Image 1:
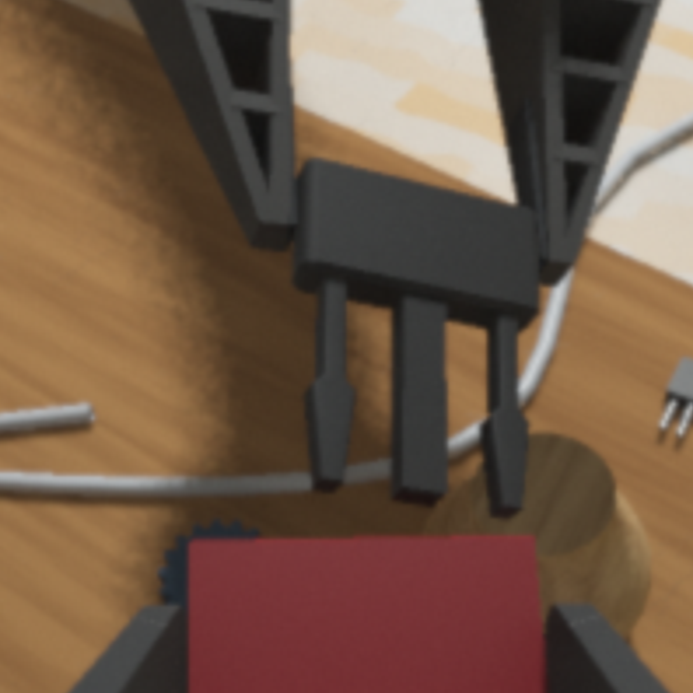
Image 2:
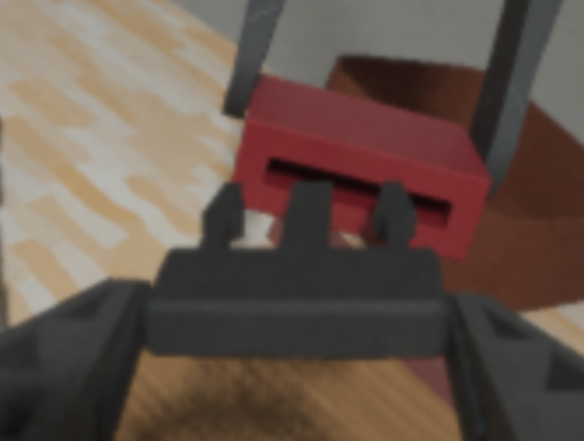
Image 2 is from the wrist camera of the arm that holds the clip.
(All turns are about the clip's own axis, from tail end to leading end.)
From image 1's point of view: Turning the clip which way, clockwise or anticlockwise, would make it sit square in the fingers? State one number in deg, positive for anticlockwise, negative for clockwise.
4

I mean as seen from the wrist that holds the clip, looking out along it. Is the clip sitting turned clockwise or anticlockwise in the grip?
Anticlockwise
